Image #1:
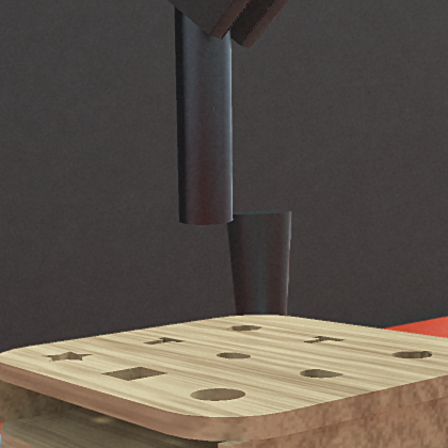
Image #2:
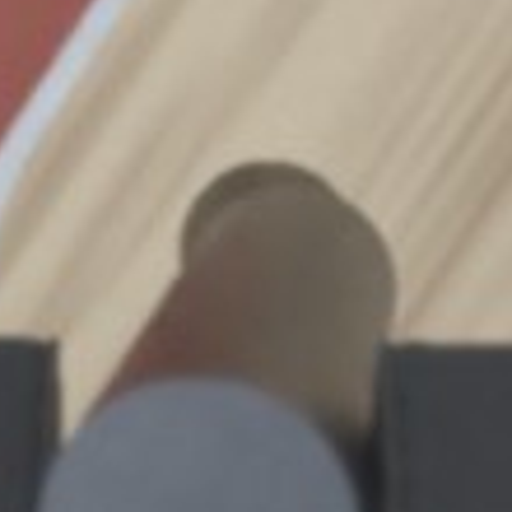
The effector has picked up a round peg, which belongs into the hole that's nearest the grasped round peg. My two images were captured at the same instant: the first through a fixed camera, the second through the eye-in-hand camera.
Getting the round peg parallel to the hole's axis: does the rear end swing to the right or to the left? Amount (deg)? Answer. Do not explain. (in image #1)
left, 1°
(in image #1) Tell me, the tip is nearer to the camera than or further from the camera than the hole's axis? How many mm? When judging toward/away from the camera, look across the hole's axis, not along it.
further, 0.2 mm
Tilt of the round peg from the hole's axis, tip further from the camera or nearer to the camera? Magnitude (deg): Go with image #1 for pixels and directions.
further, 7°
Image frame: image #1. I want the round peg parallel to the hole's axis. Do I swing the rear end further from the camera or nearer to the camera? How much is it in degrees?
further, 7°
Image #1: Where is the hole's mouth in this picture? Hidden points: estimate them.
(217, 394)
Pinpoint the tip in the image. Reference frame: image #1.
(205, 220)
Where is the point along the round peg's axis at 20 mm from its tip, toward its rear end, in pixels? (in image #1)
(204, 131)
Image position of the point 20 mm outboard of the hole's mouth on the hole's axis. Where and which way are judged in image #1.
(214, 309)
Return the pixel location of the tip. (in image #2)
(291, 290)
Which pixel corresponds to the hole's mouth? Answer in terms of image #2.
(268, 249)
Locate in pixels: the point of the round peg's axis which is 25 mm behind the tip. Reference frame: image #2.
(261, 370)
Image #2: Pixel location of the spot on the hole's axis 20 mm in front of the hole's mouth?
(280, 277)
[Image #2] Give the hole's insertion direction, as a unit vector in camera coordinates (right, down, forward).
[0.00, -0.18, 0.98]
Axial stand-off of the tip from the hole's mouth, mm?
40.5 mm
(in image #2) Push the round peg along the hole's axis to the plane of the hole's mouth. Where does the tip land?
(265, 230)
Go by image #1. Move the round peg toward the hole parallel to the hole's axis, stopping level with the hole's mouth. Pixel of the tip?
(211, 394)
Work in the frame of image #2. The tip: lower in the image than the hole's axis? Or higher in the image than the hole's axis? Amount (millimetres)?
higher, 1.4 mm
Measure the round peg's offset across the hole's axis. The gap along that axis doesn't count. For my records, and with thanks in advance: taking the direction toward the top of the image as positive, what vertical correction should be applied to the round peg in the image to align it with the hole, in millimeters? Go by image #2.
-1.4 mm
